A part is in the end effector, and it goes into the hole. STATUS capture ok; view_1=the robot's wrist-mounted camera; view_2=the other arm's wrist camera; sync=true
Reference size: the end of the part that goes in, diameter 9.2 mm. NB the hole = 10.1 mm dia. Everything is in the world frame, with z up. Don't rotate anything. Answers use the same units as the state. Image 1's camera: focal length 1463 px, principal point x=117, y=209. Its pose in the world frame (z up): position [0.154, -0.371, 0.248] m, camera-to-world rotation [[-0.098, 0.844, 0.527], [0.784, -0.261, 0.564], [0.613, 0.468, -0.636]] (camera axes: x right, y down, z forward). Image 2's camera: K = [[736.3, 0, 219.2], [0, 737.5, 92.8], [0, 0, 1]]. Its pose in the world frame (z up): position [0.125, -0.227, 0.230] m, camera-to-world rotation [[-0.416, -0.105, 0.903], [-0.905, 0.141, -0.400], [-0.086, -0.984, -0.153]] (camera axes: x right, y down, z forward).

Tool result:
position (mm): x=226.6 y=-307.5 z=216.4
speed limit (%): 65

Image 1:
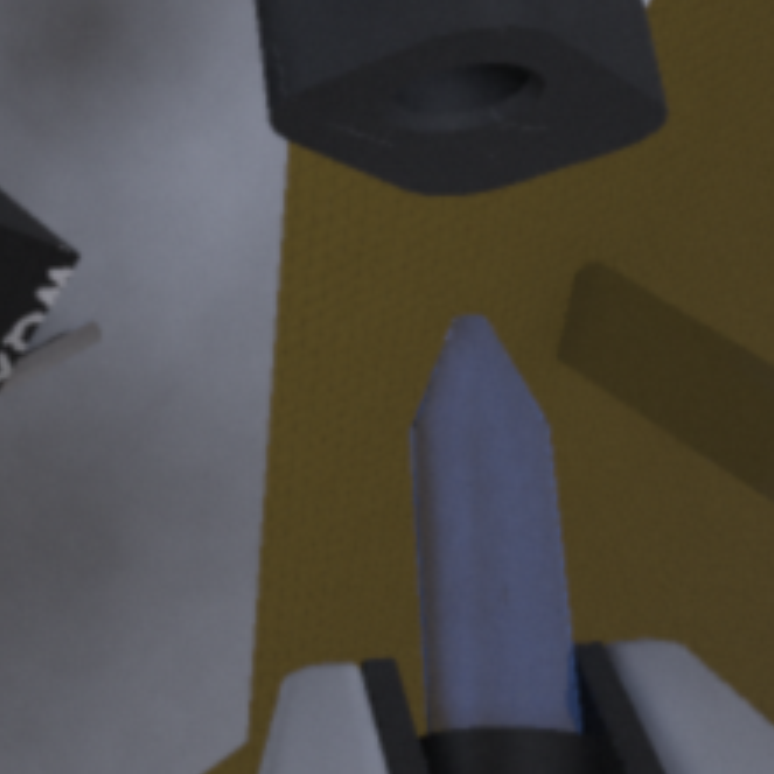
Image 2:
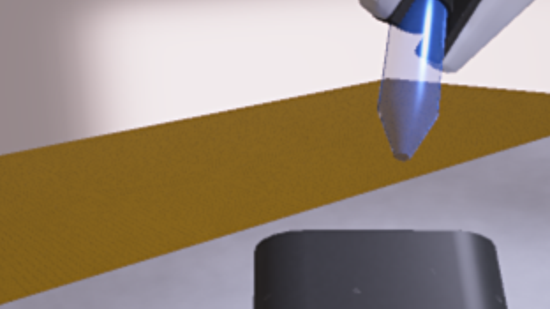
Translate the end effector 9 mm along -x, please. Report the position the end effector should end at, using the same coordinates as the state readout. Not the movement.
x=217.6 y=-307.5 z=216.4
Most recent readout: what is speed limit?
65%
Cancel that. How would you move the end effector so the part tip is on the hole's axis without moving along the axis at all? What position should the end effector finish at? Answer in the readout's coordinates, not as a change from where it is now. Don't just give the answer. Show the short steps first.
Now at x=226.6 y=-307.5 z=216.4
Move by x=-0.2 y=1.9 z=1.2
x: 226.6 - 0.2 = 226.4
y: -307.5 + 1.9 = -305.6
z: 216.4 + 1.2 = 217.6
So: x=226.4 y=-305.6 z=217.6
